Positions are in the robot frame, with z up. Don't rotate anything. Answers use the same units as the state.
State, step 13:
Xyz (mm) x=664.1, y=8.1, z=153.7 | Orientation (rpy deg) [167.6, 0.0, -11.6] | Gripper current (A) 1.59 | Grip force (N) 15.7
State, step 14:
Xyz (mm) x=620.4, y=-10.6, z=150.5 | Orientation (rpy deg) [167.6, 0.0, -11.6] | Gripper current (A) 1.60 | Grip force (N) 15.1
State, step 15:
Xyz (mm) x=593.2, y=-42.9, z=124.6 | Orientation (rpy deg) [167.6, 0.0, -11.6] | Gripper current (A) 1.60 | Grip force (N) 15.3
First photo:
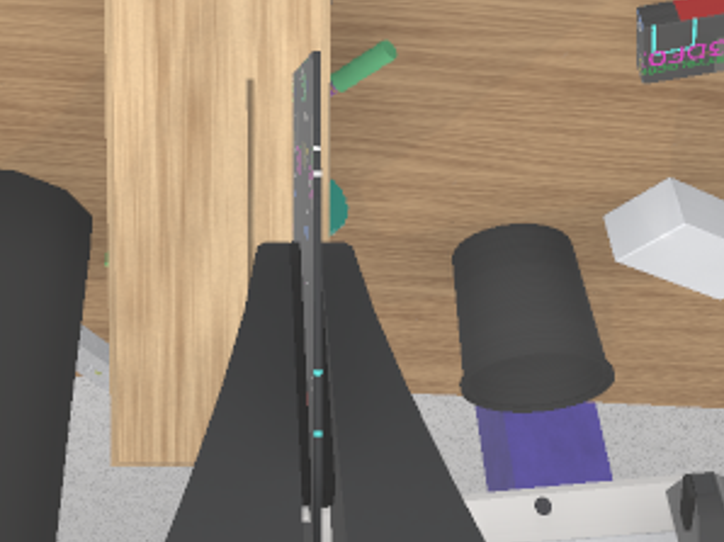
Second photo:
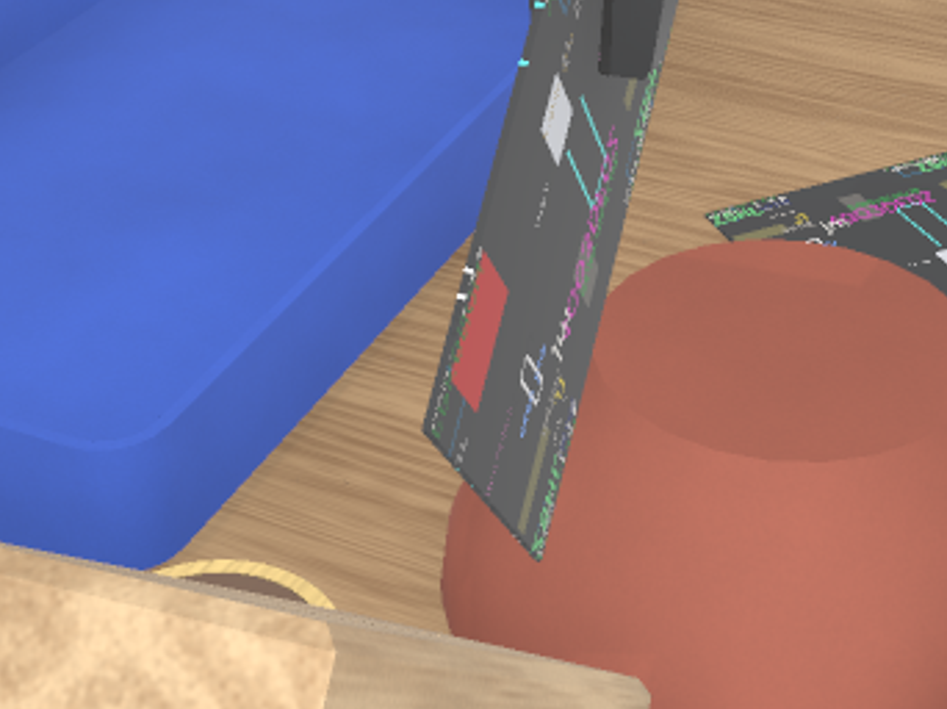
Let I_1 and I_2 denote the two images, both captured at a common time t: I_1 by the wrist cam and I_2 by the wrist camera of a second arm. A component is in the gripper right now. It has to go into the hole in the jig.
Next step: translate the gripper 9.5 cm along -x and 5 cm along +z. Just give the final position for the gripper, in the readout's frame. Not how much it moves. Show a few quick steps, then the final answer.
Now at x=593.2, y=-42.9, z=124.6
Move by x=-95.0, y=0.0, z=50.0
x: 593.2 - 95.0 = 498.2
y: -42.9 + 0.0 = -42.9
z: 124.6 + 50.0 = 174.6
Final answer: x=498.2, y=-42.9, z=174.6
